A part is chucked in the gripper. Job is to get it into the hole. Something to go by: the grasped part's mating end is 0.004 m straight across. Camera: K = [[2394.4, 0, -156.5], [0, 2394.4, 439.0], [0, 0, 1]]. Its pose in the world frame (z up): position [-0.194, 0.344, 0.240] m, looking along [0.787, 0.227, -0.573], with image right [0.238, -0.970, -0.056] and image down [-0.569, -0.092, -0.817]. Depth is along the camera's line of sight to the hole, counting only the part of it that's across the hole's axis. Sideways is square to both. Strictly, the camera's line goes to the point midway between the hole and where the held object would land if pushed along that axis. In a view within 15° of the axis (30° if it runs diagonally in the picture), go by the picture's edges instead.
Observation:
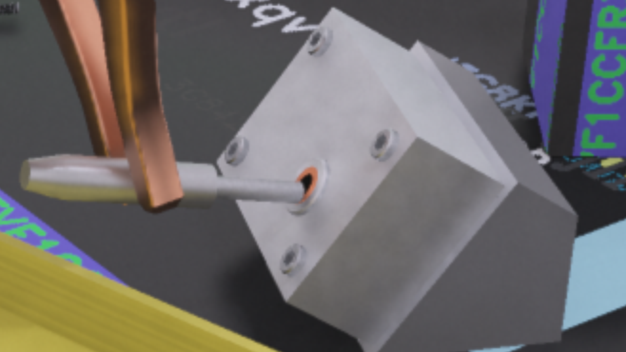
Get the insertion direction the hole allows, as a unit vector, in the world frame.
[0.28, -0.77, -0.57]

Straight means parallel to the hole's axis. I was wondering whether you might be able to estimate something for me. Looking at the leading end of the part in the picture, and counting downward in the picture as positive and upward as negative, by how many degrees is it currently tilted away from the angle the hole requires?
-22°

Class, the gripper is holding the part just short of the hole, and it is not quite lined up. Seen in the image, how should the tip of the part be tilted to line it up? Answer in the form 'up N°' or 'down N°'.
down 22°

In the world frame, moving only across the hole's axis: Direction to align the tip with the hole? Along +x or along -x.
+x

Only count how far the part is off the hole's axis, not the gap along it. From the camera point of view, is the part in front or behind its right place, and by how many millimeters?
In front, 1 mm

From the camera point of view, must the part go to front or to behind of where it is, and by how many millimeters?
To behind, 1 mm

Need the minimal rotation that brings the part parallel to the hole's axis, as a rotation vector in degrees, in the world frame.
[19, 10, -4]

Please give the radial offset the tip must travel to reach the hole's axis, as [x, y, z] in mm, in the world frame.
[1.9, 0.1, 0.8]

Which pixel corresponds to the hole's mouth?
(304, 185)

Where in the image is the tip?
(301, 192)

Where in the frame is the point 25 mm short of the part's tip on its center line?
(171, 184)

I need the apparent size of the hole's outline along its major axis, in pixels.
26

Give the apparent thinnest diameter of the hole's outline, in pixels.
12

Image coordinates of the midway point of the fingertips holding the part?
(145, 203)

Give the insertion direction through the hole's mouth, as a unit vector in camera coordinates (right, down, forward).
[0.85, 0.38, 0.37]

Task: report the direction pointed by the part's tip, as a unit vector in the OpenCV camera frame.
[0.96, 0.03, 0.26]

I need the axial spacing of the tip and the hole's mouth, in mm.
1

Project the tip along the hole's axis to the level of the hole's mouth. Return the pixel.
(304, 194)

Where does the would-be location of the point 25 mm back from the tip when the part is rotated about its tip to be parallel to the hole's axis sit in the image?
(190, 133)
